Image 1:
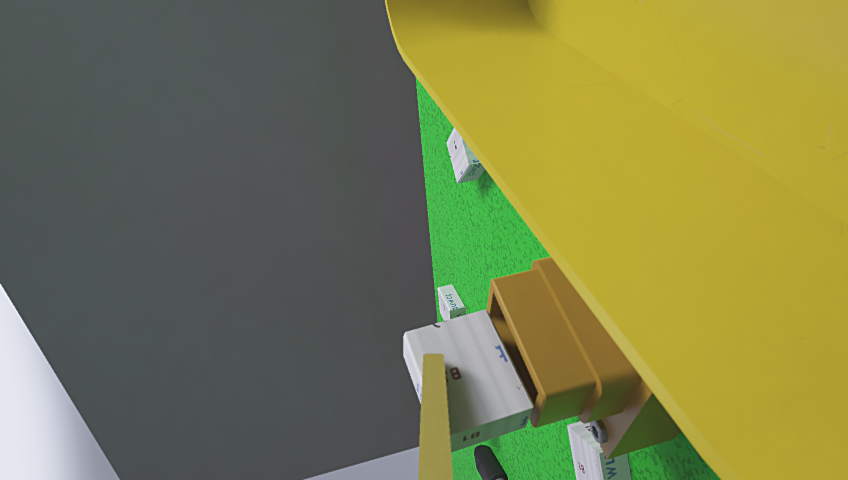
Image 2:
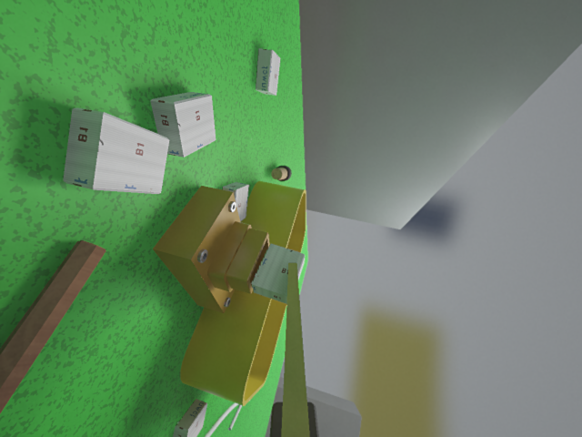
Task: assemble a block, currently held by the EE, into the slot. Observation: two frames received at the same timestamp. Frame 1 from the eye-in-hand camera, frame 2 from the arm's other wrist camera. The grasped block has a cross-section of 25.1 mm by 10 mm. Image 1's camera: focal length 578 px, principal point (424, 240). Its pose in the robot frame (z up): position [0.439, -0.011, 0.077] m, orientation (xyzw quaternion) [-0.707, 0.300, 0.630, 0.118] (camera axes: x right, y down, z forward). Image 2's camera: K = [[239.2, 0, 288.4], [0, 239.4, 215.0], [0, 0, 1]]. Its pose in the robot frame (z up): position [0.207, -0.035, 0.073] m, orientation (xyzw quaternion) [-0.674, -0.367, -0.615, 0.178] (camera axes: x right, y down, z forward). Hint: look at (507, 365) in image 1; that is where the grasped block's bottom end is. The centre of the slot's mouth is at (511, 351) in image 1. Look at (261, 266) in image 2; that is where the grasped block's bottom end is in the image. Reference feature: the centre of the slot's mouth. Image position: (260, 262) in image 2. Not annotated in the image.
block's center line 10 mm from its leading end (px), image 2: (278, 272)
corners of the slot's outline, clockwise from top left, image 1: (493, 291), (538, 392), (530, 415), (489, 317)
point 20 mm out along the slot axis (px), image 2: (295, 271)
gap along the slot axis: 1.9 mm
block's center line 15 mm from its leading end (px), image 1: (444, 385)
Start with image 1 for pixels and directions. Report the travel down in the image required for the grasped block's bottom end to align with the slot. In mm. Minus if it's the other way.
-2.8
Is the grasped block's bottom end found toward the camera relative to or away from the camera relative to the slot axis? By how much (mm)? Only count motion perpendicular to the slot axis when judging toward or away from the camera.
0.6 mm toward
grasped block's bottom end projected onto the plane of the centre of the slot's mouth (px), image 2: (258, 266)
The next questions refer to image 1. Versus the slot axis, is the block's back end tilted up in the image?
no
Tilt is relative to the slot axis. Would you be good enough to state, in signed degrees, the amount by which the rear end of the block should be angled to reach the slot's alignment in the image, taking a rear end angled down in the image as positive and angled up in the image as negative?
-2°
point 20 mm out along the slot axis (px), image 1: (426, 374)
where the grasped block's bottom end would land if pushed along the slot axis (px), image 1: (515, 363)
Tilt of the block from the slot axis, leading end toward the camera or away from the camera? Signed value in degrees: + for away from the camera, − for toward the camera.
2
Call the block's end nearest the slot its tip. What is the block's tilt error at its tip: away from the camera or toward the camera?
The tip is off by 2° away from the camera.
